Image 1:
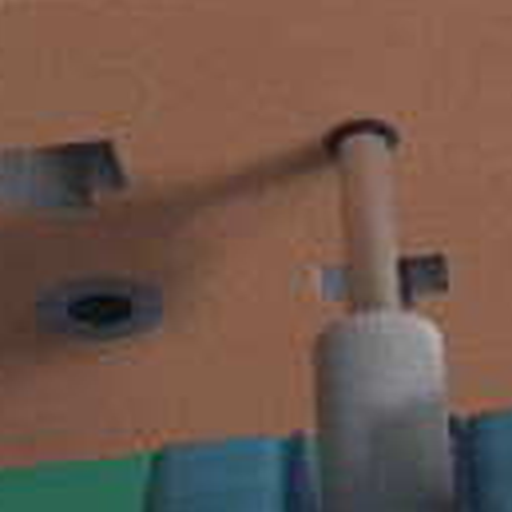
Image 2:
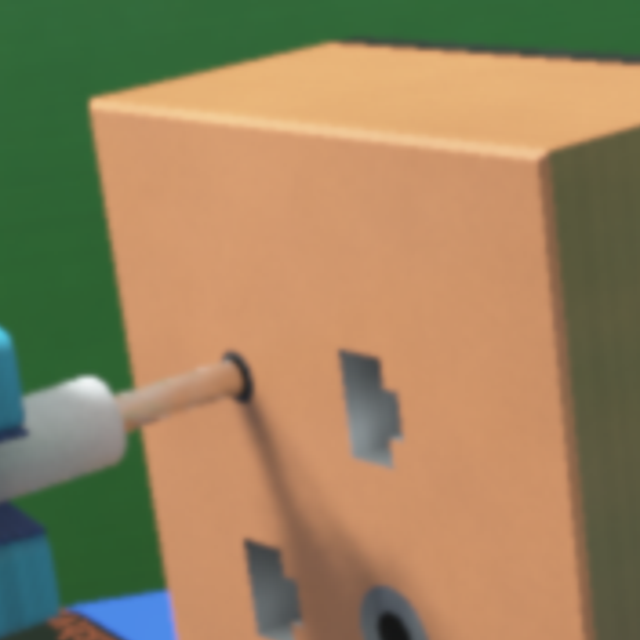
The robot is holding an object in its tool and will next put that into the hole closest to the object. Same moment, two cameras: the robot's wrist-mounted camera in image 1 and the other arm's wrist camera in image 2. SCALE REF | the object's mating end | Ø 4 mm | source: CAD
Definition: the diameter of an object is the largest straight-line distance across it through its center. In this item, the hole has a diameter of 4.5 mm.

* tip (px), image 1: (362, 140)
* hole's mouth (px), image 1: (360, 139)
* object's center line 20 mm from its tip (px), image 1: (378, 368)
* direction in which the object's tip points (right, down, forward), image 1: [-0.09, -0.74, 0.67]
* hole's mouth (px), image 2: (237, 377)
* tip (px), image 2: (235, 376)
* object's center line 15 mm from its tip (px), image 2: (122, 413)
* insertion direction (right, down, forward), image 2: [0.75, -0.32, 0.58]
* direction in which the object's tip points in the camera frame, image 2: [0.75, -0.32, 0.58]
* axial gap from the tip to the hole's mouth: 0.2 mm
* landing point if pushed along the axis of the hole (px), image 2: (236, 376)
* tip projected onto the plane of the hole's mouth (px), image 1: (362, 139)
